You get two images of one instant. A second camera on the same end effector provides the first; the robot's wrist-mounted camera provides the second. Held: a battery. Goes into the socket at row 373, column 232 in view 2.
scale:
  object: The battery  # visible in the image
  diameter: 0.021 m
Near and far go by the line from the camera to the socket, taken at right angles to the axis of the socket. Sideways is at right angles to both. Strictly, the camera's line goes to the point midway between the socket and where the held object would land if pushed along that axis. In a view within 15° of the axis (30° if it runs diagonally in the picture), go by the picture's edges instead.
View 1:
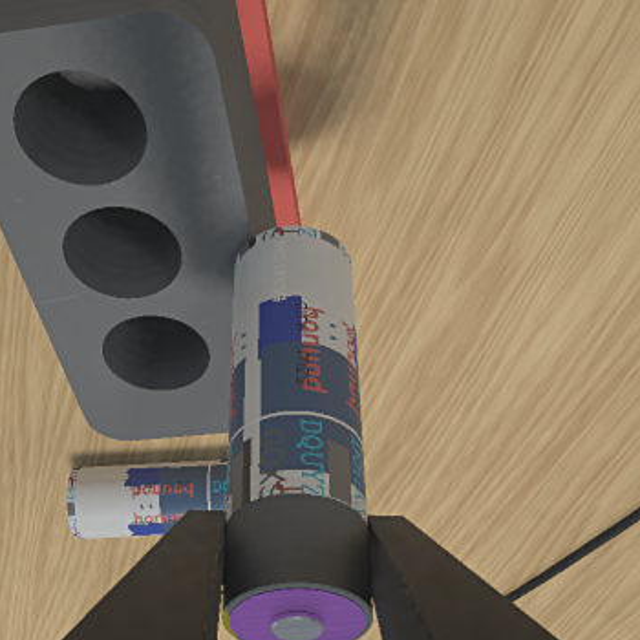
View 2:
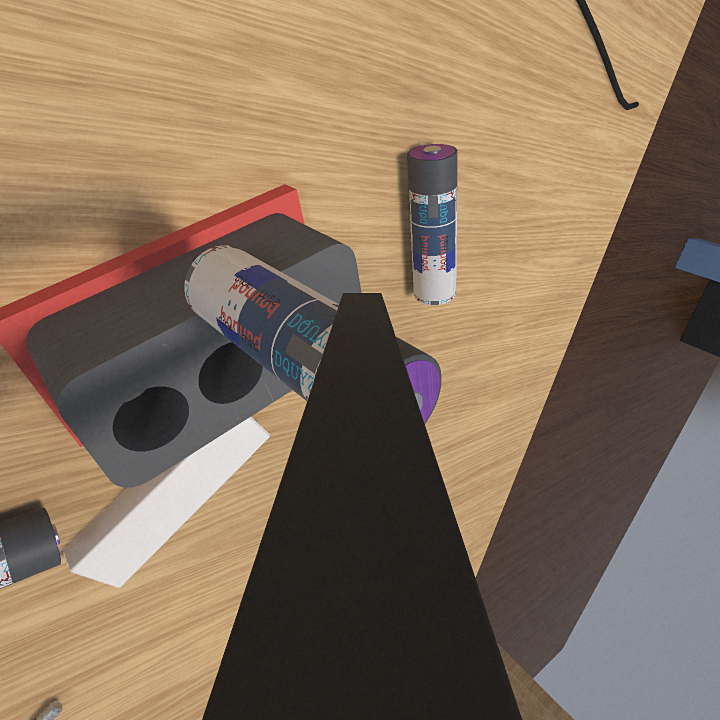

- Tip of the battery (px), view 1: (293, 269)
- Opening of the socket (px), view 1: (122, 254)
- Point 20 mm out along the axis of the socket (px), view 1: (109, 333)
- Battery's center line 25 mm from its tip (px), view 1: (294, 375)
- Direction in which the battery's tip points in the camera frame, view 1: [0.01, -0.80, 0.60]
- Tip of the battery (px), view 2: (221, 283)
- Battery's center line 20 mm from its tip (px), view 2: (260, 309)
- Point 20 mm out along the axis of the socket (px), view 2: (265, 405)
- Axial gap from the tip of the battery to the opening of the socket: 2 mm
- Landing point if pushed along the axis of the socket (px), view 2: (218, 280)
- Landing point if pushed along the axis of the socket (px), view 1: (293, 262)
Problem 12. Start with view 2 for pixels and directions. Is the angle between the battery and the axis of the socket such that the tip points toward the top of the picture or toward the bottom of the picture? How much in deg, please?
2° down
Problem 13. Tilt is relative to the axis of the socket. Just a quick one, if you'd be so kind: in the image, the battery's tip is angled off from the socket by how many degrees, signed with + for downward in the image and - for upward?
+2°
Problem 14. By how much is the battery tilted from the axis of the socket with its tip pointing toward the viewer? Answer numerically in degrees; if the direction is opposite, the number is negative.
1
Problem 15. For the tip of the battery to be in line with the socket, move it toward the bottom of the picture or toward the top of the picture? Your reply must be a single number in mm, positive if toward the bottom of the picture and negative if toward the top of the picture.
17
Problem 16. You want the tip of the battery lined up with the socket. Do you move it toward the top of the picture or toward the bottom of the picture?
Down
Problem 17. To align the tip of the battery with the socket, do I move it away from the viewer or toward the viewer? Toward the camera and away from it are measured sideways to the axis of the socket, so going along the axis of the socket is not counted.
Away
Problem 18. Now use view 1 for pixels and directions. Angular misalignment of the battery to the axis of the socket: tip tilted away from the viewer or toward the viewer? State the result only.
Toward
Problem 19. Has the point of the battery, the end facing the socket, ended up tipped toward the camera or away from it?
Toward the camera
